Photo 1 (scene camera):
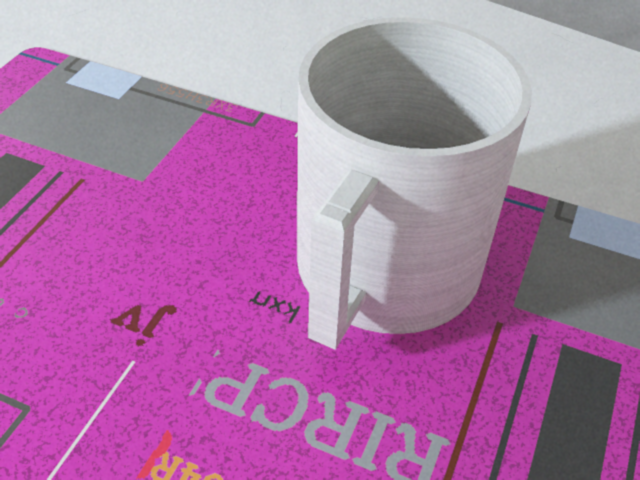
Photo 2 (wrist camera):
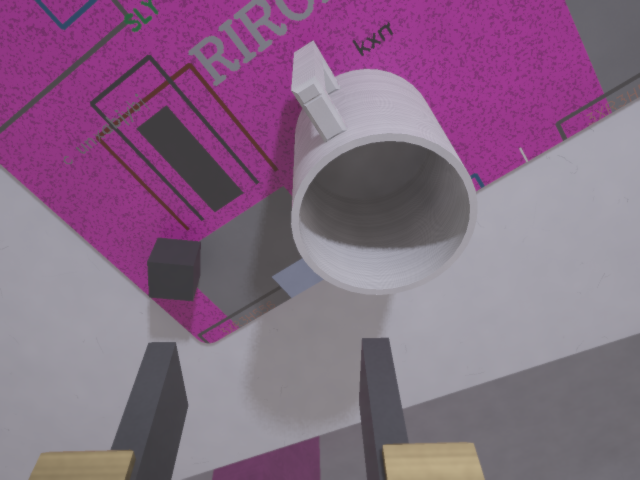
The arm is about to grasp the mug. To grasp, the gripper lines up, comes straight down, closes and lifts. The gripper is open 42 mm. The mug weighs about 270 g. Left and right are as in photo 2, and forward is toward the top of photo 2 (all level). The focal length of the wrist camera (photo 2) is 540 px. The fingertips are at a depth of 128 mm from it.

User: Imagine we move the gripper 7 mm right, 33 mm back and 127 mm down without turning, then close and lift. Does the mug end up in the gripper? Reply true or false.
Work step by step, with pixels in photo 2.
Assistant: Open fingertips: [259, 221] and [349, 219]
Their height above the table: 98 mm
Way in: clear.
The fingers overlap it by 3 mm from their tips.
Width at the pads: 5 mm
Once gripped, the pads press on it about 5° from head-on.
Weight: about 270 g
Center of mass: [366, 160], 39 mm horizontally from the middle of where it's gripped
The pads can hold that.
Answer: true
